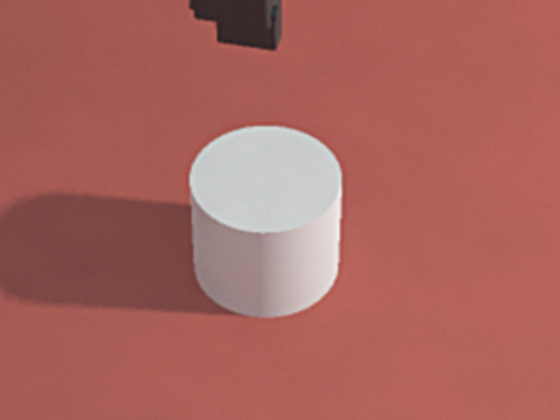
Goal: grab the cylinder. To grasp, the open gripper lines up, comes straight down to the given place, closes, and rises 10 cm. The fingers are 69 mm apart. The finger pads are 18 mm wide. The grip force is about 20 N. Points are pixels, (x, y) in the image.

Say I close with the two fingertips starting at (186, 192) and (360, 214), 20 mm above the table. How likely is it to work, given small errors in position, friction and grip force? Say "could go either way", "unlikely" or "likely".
likely
